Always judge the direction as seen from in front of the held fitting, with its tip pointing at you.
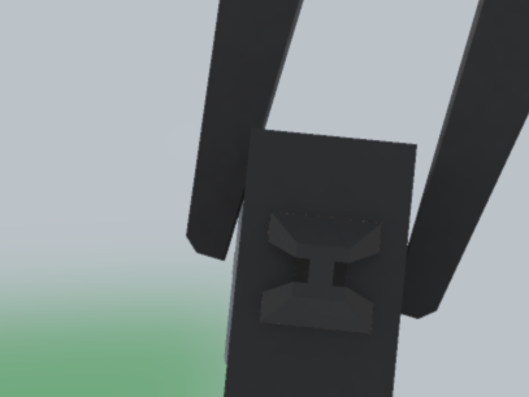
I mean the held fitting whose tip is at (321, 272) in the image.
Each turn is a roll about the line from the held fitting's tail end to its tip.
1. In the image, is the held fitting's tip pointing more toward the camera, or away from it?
toward

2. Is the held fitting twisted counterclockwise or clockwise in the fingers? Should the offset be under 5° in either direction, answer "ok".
counterclockwise

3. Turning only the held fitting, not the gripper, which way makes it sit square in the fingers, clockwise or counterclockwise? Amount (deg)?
clockwise, 11°
